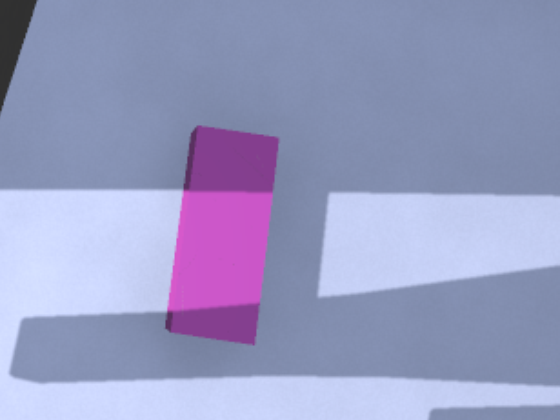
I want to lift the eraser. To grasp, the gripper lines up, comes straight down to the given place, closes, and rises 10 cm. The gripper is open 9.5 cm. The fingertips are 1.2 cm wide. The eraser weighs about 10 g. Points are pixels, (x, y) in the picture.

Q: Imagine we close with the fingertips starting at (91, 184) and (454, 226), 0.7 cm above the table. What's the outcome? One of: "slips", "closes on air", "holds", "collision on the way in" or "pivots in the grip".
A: holds
